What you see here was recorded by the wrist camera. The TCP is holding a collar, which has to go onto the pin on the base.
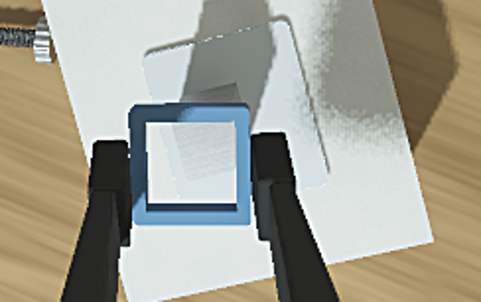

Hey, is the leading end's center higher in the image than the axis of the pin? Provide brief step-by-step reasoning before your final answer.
Leading end at (191, 160), pin at (209, 143)
Gap along the axis ≈ 40.2 mm
Pushed straight on, it lands at (203, 120)
Its miss has a component of 22.7 px up in the image
Scale that way ≈ 3.49 px/mm
Offset = 22.7 / 3.49 = 6.5 mm
Answer: yes

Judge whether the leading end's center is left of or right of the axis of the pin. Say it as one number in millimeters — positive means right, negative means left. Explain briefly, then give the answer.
Leading end at (191, 160), pin at (209, 143)
Gap along the axis ≈ 40.2 mm
Pushed straight on, it lands at (203, 120)
Its miss has a component of 7.0 px left
Scale that way ≈ 3.56 px/mm
Offset = 7.0 / 3.56 = 2.0 mm
Answer: -2.0

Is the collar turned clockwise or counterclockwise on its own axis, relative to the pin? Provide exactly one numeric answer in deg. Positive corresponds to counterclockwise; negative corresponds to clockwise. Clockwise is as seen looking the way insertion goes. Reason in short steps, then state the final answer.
Across its leading end, its midline runs from (134, 160) to (250, 160)
Matched to the pin, that would run from (136, 173) to (248, 146)
So it's rolled about 14° clockwise
Answer: -14

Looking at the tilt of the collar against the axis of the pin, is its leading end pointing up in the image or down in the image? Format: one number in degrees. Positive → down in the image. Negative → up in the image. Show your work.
Leading end at (191, 160)
10 mm back along its center line: (188, 172)
If it were straight, that would be at (188, 172)
The difference has a component of 0.0 px up in the image
At about 4.46 px/mm, that's 0.0 / 4.46 = 0.0 mm
Its tail end leans asin(0.0 / 10) = 0° that way
Answer: 0
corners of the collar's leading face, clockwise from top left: (131, 103), (249, 101), (251, 217), (136, 216)
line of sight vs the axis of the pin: 15°
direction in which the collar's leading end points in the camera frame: [0.11, -0.11, 0.99]
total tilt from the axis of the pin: 0°
